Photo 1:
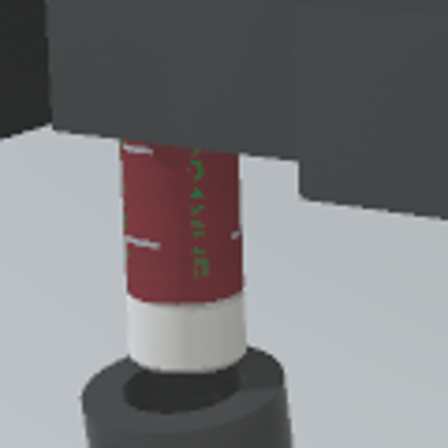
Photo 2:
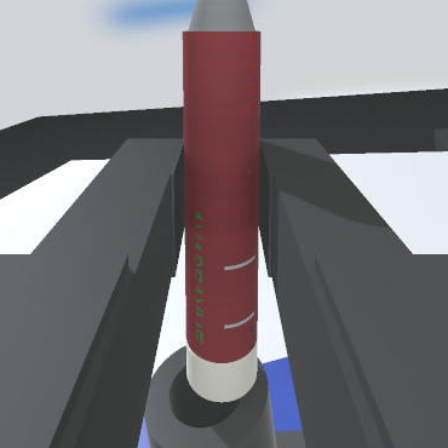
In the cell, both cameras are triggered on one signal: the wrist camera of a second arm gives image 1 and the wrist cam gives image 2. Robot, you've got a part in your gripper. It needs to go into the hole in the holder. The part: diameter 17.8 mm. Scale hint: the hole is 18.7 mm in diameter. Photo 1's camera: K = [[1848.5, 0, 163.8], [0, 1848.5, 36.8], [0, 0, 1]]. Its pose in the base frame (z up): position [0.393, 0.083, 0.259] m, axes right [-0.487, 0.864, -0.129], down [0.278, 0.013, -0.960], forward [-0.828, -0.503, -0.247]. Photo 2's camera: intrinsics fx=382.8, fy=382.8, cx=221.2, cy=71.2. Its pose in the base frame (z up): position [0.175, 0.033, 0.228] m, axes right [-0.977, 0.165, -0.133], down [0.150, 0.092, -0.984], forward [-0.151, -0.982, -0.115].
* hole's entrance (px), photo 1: (182, 385)
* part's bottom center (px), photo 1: (188, 357)
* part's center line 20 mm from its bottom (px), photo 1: (182, 229)
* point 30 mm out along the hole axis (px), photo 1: (156, 197)
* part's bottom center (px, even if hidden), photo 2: (221, 371)
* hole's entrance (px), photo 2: (206, 388)
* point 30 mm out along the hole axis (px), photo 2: (188, 277)
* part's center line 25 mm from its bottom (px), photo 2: (221, 279)
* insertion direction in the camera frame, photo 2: [0.13, 0.98, 0.11]
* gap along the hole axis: 2.4 mm
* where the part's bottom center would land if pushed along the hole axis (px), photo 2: (223, 380)
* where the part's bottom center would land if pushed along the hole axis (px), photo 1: (190, 371)

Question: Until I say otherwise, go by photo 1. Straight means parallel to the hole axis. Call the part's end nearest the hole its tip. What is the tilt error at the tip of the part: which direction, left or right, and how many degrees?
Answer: Left, 5°

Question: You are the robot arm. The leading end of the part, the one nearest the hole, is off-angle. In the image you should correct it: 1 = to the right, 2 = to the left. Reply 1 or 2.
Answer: 1

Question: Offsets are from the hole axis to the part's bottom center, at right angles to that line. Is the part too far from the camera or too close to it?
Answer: Too far from the camera, by 4.3 mm.

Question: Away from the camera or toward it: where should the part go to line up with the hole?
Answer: Toward it

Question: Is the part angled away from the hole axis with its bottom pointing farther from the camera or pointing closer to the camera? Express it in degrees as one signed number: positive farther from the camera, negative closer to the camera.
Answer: -6

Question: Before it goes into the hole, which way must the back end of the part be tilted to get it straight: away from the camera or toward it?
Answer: The back end must be tilted 6° toward the camera.
